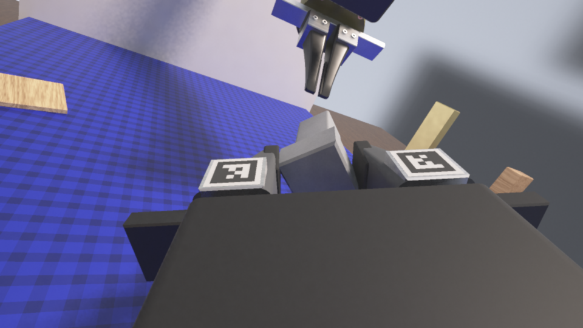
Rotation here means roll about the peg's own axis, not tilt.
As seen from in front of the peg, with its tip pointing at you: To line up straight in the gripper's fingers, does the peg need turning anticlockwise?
Yes
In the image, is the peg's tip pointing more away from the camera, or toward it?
Away
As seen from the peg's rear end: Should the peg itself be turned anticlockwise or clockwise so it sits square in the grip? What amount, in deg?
Clockwise, 24.5°
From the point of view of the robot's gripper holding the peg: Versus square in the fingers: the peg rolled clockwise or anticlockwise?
Anticlockwise
